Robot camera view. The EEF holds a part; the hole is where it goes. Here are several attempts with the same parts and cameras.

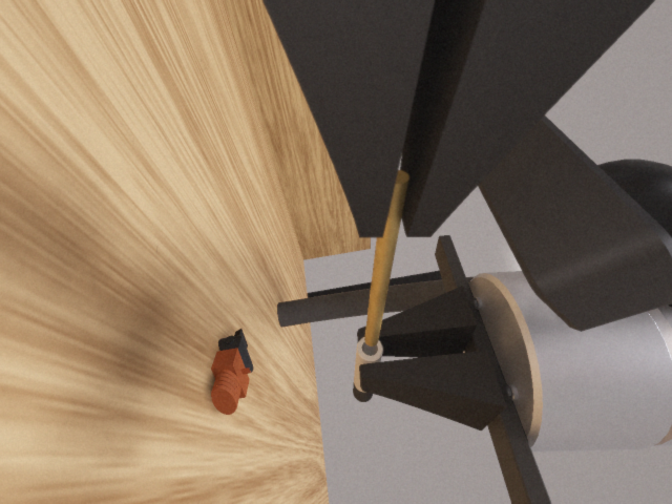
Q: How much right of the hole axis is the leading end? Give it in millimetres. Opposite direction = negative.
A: 0

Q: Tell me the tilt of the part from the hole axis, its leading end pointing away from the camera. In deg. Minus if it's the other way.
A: 0

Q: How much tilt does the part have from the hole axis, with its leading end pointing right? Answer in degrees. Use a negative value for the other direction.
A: 0
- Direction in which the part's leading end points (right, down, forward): [0.02, 0.68, 0.73]

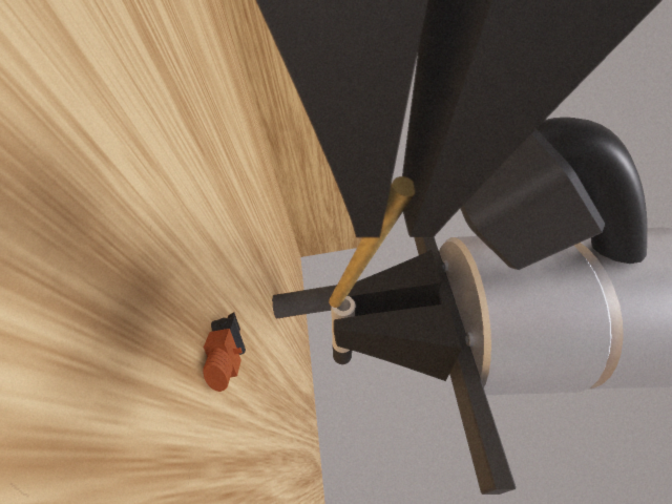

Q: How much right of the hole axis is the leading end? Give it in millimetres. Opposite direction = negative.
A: -3

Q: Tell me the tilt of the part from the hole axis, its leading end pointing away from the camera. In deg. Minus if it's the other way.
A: 15

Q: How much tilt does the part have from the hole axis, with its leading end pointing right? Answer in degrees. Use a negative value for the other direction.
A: -12
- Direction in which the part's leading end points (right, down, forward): [-0.19, 0.47, 0.86]

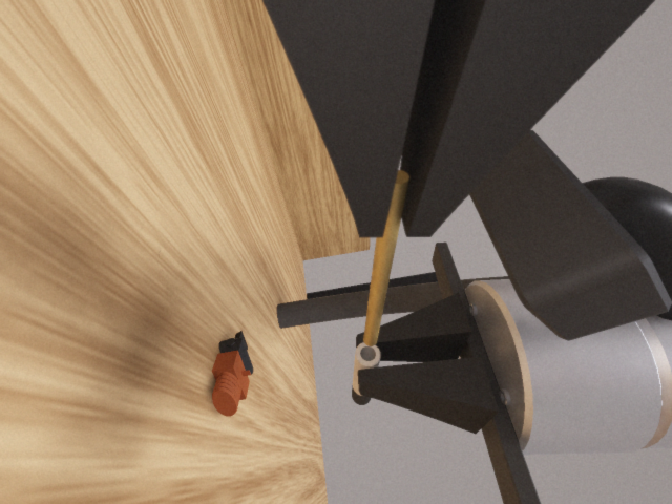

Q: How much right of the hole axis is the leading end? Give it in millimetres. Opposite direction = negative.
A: 0

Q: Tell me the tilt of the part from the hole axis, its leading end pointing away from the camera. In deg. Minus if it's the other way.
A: 0

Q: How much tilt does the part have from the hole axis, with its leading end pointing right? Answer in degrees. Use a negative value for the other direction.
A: 0
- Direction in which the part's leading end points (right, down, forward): [0.02, 0.68, 0.73]

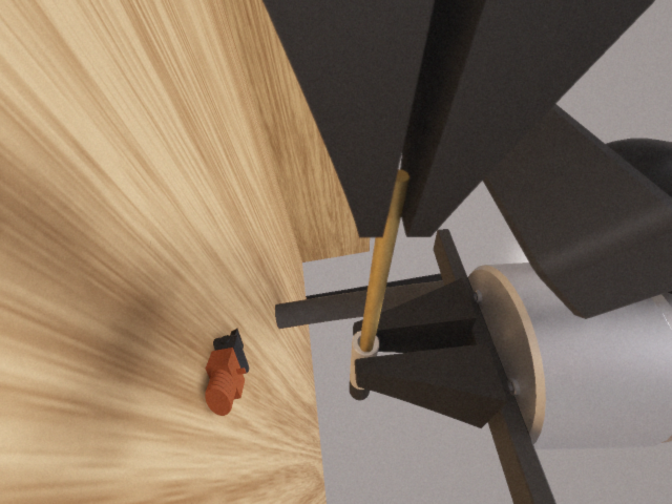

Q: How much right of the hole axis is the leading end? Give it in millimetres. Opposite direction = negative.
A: 0

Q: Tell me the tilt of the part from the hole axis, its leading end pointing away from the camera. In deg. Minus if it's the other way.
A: -2

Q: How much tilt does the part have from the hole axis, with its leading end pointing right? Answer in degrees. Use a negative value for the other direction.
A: -1
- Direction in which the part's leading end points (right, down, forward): [-0.01, 0.71, 0.70]
